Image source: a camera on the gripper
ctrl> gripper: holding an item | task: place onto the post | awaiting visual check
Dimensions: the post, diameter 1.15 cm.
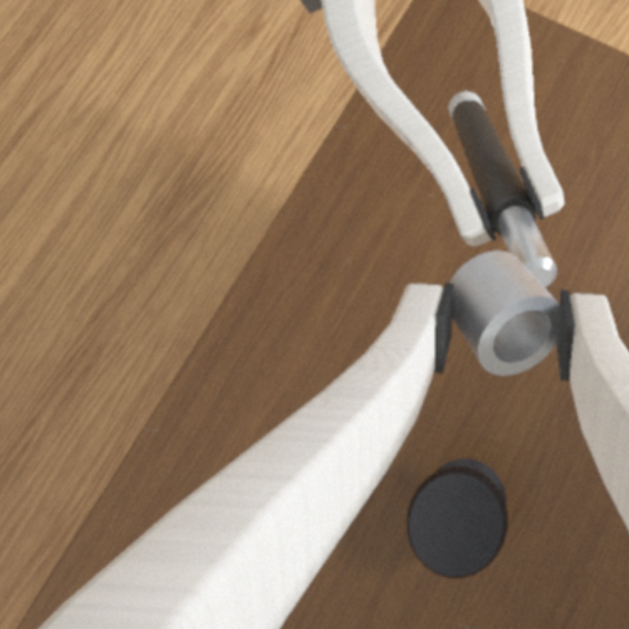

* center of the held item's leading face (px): (485, 288)
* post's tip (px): (539, 278)
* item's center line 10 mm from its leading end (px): (505, 314)
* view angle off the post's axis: 40 deg
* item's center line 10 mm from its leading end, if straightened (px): (494, 316)
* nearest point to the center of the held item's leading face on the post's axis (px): (564, 335)
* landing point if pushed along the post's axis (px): (469, 232)

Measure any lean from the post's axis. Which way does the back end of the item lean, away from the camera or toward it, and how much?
Away from the camera, 5 degrees.

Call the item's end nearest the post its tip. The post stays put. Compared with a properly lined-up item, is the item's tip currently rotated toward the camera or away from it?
The tip is rotated 5° toward the camera.

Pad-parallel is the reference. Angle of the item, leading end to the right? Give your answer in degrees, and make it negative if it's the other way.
-29

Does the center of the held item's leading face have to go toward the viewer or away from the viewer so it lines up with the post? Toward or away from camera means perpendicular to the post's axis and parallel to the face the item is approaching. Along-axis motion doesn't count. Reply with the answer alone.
away

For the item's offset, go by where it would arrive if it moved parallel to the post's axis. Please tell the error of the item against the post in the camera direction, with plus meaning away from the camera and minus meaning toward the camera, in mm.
-23.1 mm

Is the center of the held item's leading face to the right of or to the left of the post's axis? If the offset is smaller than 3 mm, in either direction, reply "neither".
left

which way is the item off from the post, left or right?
left

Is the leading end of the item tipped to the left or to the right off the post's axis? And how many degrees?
14 deg left

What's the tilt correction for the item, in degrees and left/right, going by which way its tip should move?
14° right
